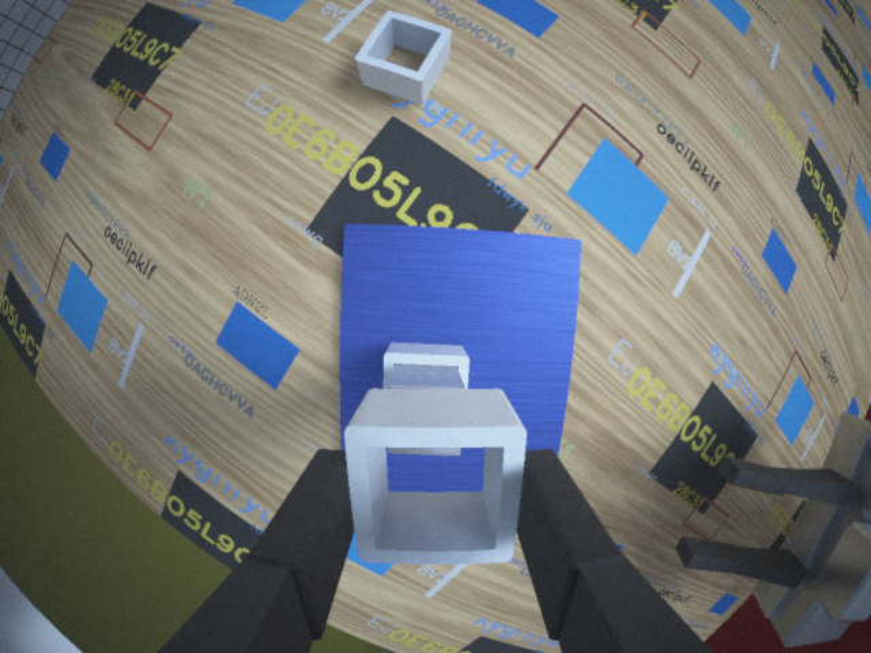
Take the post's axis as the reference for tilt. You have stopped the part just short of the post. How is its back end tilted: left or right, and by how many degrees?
Left, 2°
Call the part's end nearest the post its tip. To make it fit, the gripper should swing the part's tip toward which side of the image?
Left
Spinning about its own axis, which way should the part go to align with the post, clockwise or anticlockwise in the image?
It should go clockwise.
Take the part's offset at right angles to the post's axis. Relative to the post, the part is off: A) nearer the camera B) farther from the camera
A
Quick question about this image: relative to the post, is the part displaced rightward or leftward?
It's displaced rightward.
